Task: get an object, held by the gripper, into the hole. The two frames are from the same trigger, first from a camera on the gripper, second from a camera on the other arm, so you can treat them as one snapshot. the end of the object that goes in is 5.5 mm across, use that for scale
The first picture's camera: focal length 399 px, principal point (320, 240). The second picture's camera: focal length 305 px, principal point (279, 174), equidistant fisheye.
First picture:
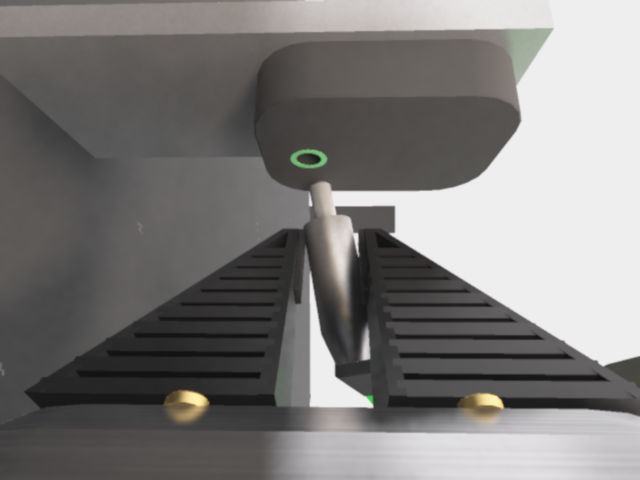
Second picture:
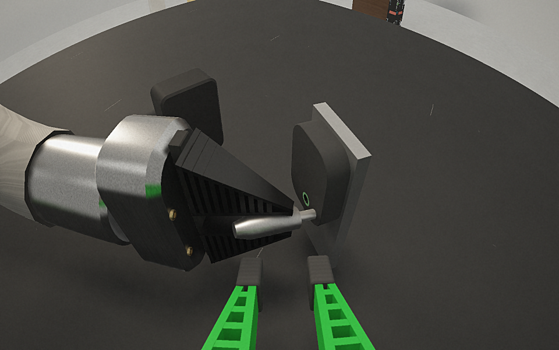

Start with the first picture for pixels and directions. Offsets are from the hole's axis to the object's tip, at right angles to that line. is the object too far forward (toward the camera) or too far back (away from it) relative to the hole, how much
too far back, 12.0 mm
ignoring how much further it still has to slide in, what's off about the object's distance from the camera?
it's too far
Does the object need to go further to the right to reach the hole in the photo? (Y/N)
N
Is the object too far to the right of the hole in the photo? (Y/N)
Y
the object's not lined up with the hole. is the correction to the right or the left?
to the left
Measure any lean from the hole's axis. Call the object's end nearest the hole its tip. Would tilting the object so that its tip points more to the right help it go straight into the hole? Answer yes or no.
yes
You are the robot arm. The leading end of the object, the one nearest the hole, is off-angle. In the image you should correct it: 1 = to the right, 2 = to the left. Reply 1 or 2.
1
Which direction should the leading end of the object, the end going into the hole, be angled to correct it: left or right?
right
